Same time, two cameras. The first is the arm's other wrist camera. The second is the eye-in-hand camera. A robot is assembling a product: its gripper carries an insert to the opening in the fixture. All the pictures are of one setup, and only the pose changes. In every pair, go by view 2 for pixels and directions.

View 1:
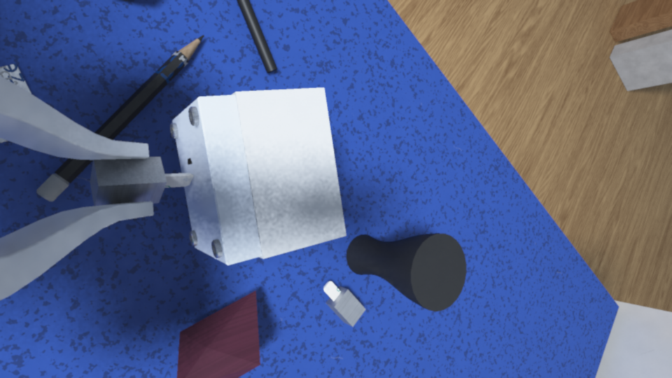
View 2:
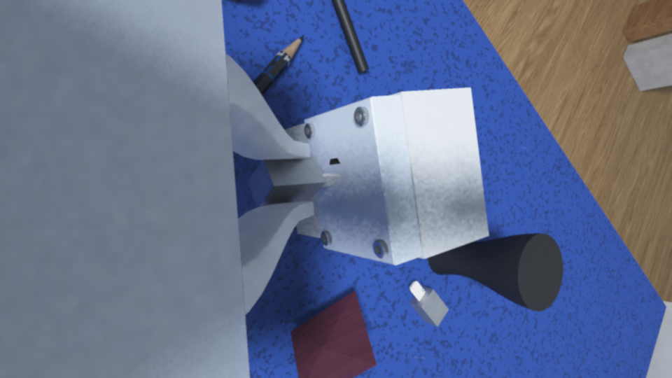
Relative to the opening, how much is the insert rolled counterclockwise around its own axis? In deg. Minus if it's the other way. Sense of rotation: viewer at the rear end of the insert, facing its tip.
31
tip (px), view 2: (335,178)
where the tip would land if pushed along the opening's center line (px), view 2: (337,178)

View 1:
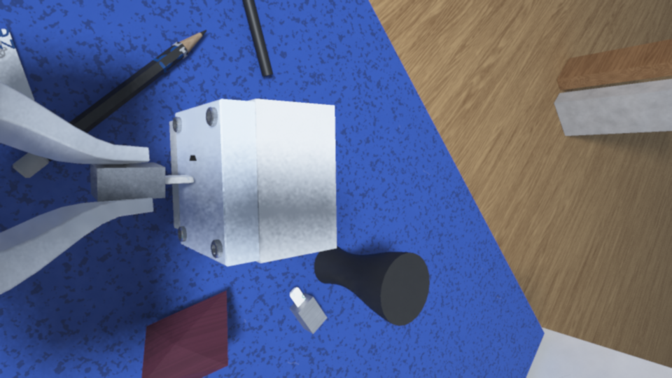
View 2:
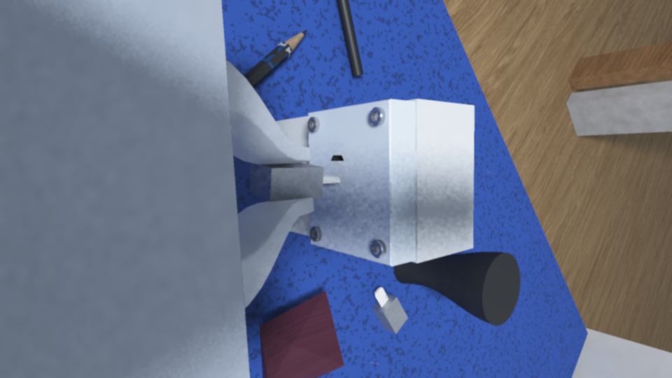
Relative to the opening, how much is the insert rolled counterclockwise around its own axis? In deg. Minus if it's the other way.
-6
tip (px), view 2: (335,178)
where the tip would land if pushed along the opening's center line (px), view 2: (337,178)

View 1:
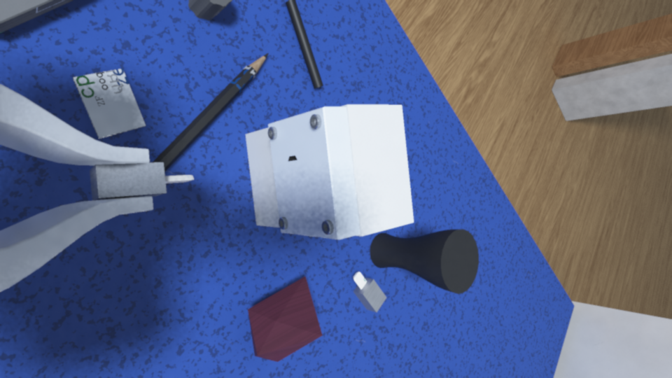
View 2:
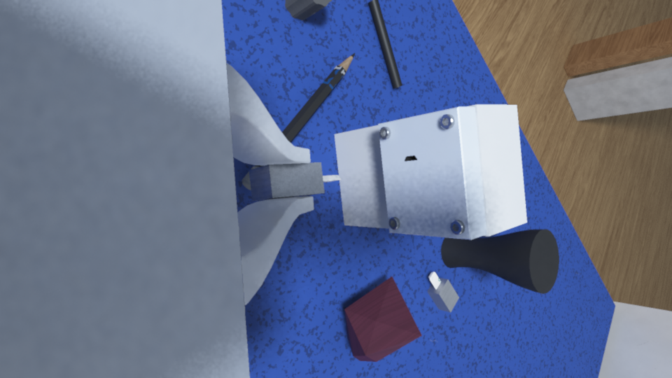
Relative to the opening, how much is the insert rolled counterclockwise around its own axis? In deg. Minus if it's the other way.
4
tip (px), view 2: (335,178)
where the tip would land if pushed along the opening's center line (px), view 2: (419,166)

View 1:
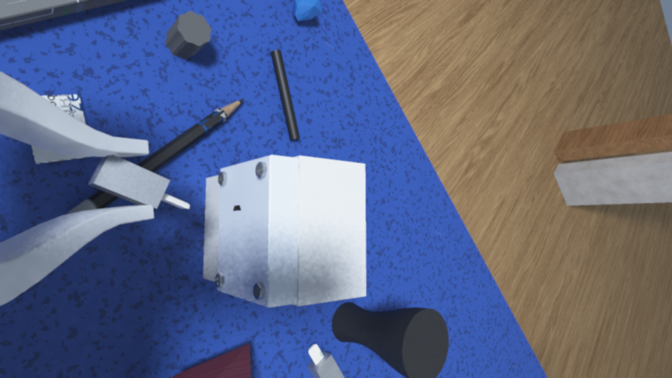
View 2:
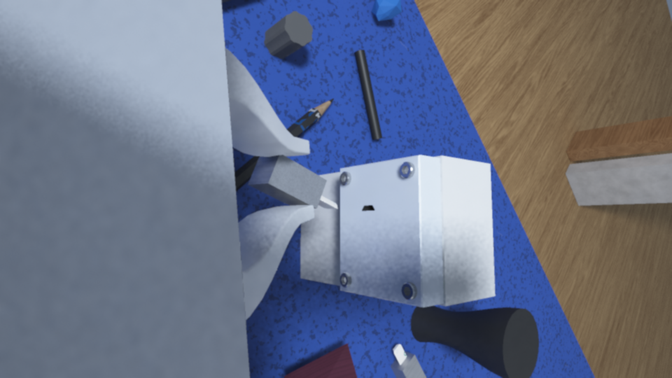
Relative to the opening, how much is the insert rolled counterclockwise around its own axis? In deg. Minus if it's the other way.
-3
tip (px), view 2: (333,206)
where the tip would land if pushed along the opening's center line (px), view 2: (375,208)

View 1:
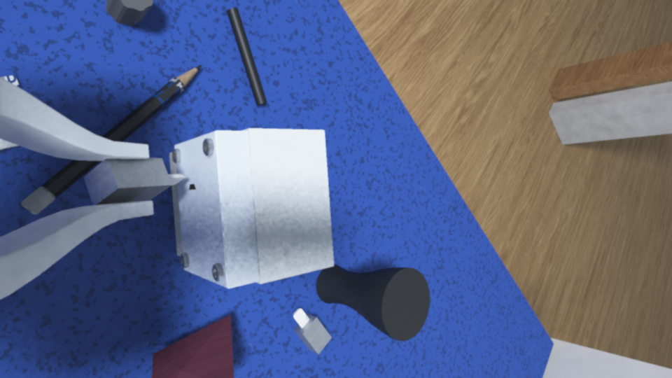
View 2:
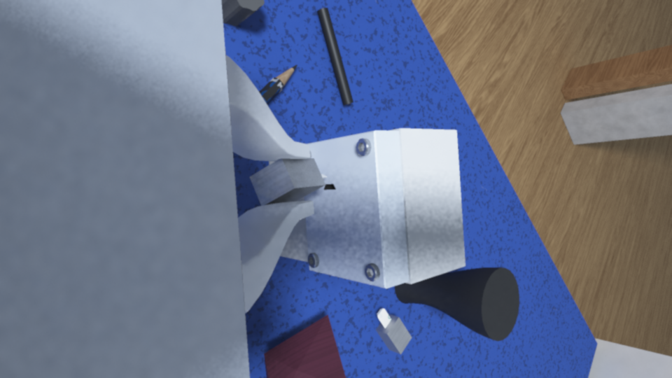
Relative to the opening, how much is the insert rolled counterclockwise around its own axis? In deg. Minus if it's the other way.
22
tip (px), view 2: (319,178)
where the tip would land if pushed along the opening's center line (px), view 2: (329,178)
